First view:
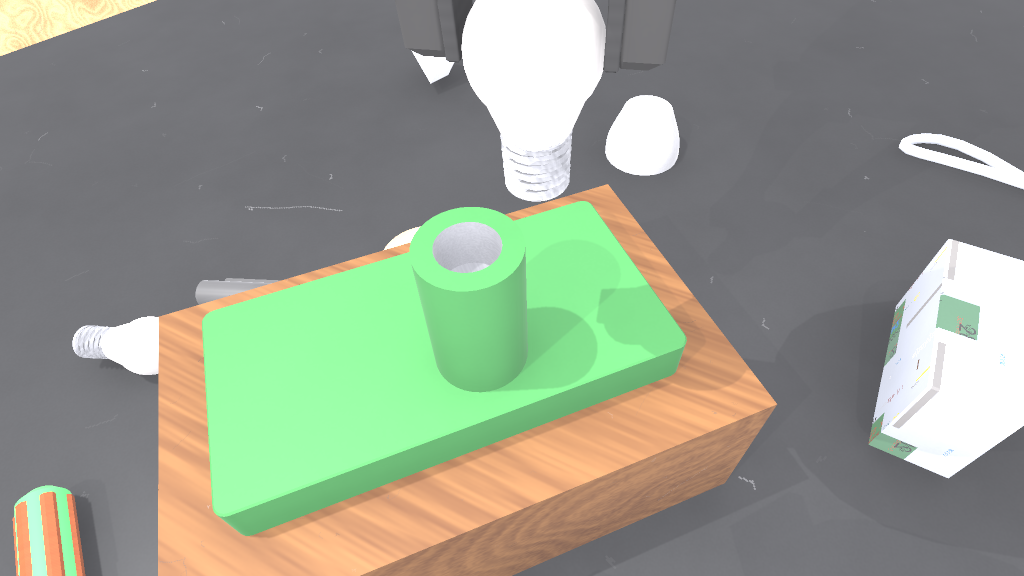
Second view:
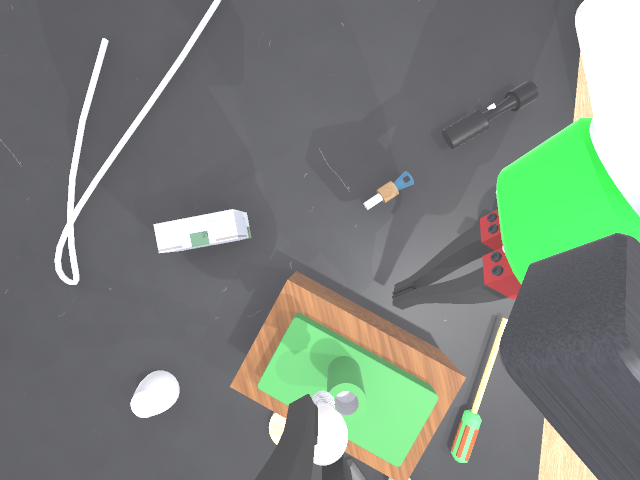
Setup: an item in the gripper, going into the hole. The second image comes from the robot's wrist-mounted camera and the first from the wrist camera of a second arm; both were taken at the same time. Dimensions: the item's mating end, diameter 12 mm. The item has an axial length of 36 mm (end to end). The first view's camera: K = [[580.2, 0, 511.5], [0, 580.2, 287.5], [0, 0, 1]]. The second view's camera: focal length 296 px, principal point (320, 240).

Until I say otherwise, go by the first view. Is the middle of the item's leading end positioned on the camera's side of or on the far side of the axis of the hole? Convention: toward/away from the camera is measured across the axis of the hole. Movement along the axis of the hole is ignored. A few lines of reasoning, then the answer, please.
The first view: leading end at (537, 180), hole at (467, 246)
The second view: leading end at (322, 401), hole at (346, 403)
Let g be the gap along the axis, d the offset away from the first view's camera, and s the offset to the right in the first view
s ≈ 13.7 mm
In the first view it looks 10.2 mm out along the axis: 0.69 g + 0.72 d - 0.06 s = 10.2
In the second view it looks -12.0 mm across the axis (right is positive): -0.78 d - 0.63 s = -12.0
Solving: g = 11.5 mm, d = 4.3 mm
Final answer: far side
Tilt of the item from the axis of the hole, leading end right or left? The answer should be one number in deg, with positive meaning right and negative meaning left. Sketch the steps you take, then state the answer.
Leading end at (537, 180)
30 mm back along its center line: (533, 17)
If it were straight, that would be at (537, 12)
The difference has a component of 4.5 px left
At about 7.19 px/mm, that's 4.5 / 7.19 = 0.6 mm
Its back end leans asin(0.6 / 30) = 1° that way, so its leading end points right
Final answer: 1
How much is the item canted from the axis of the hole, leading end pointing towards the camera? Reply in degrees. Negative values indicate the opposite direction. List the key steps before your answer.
If it were straight, the item would be seen about 50° from end-on
It's seen about 47° from end-on
Its back end leans 50 - 47 = 3° towards the camera, so its leading end points away from the camera
Final answer: -3
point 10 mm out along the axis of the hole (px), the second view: (347, 414)
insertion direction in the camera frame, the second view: [0.05, -0.01, 1.00]
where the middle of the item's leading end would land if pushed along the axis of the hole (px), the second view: (323, 389)
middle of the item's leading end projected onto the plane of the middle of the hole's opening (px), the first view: (537, 225)
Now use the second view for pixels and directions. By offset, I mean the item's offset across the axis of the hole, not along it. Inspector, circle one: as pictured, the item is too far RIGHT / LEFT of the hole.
Left
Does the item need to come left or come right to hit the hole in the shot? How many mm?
Right, 12.5 mm
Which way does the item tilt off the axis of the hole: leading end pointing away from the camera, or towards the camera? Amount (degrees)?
away, 1°
